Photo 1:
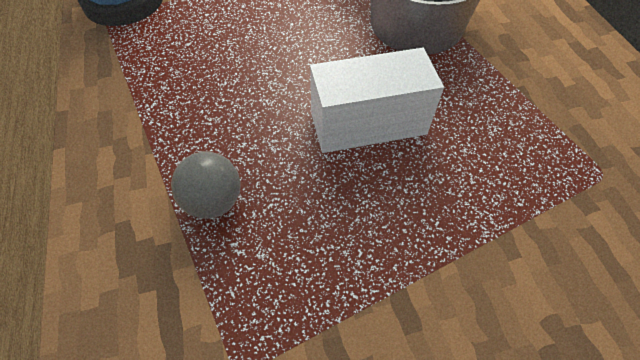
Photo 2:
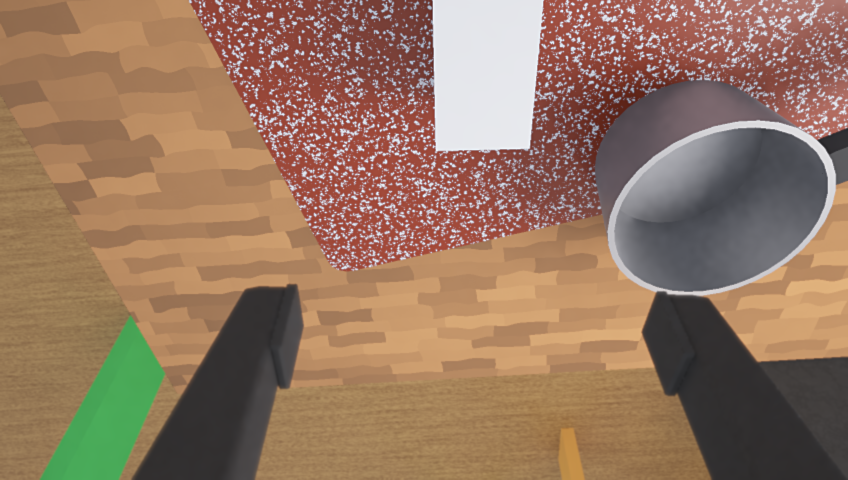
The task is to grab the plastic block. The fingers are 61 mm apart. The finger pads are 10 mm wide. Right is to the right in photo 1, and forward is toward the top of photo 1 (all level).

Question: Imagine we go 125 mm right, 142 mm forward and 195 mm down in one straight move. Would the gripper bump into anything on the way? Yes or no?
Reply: No
